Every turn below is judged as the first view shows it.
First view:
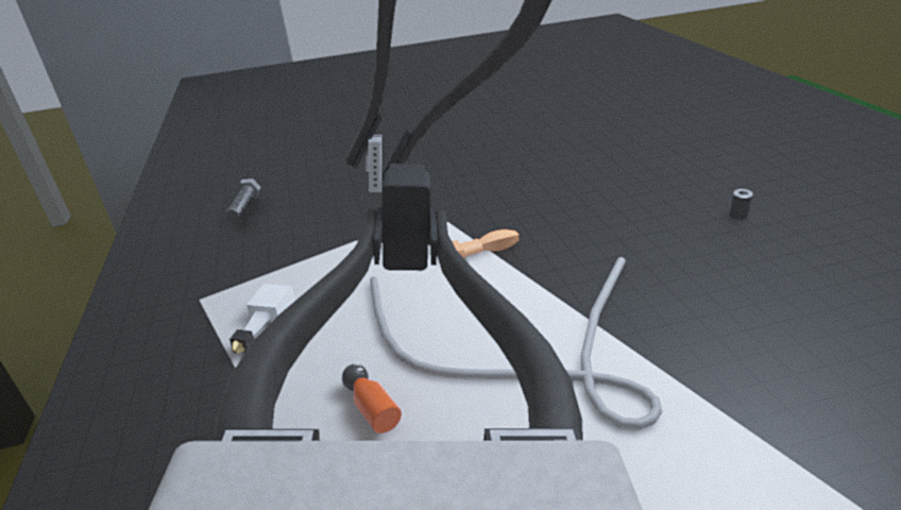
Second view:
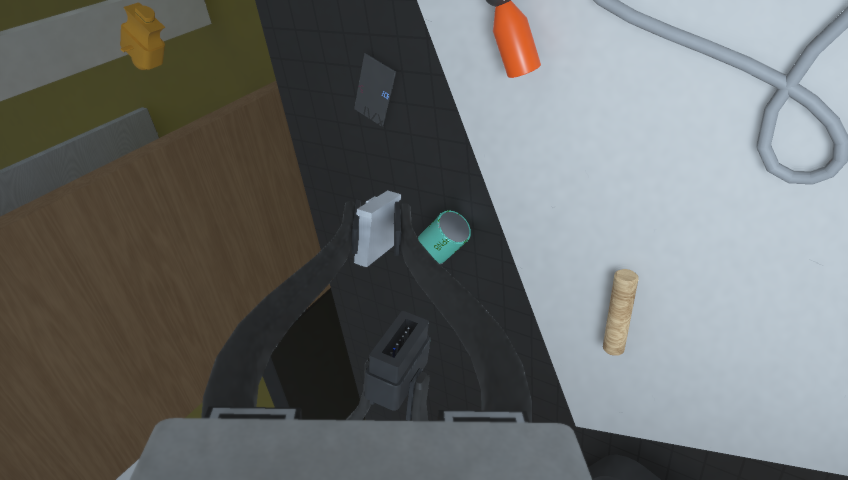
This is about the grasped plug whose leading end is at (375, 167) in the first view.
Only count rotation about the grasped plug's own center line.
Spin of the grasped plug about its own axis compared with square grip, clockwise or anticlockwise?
Anticlockwise
